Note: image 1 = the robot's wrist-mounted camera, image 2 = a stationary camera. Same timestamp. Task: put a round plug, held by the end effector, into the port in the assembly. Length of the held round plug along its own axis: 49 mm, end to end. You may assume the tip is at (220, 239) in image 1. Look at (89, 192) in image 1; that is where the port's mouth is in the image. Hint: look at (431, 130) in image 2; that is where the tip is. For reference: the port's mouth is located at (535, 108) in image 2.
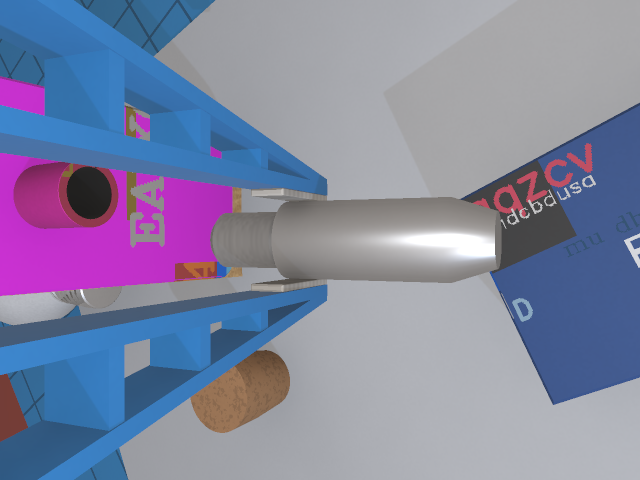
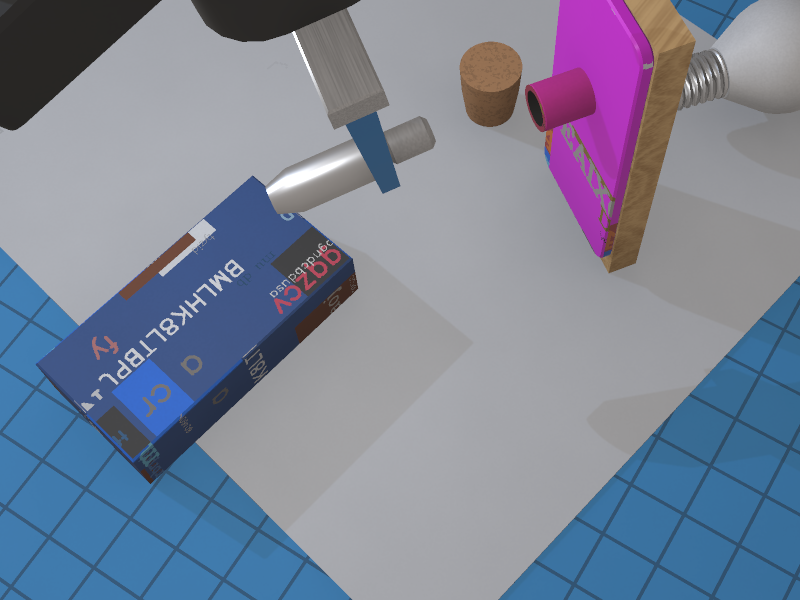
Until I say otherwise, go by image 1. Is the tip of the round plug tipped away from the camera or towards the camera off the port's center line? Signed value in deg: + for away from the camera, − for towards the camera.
-9
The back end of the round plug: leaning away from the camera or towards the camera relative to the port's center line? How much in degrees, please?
away, 9 degrees
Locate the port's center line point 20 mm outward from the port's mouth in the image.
(161, 186)
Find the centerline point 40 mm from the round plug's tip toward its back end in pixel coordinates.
(439, 239)
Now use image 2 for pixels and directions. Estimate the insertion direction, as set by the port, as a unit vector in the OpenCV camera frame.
[0.93, -0.34, 0.12]
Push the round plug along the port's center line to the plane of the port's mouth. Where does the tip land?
(520, 98)
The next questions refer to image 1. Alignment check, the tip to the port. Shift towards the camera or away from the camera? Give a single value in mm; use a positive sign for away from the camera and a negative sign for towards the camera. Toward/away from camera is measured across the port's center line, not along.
-6.8
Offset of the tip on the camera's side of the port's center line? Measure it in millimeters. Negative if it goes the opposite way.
-6.8
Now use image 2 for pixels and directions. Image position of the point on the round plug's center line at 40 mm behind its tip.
(300, 187)
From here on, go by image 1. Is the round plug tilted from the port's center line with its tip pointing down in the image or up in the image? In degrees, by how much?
up, 1 degree
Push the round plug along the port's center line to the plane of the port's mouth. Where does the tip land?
(121, 241)
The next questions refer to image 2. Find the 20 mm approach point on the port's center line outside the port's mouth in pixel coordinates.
(467, 132)
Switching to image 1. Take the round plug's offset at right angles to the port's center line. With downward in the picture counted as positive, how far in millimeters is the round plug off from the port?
+10.1 mm
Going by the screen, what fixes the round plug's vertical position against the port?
Bring it higher
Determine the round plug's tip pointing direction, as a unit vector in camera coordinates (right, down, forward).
[-0.92, 0.00, 0.40]
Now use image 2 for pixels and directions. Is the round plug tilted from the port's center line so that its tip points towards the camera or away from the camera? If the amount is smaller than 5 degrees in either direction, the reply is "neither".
towards
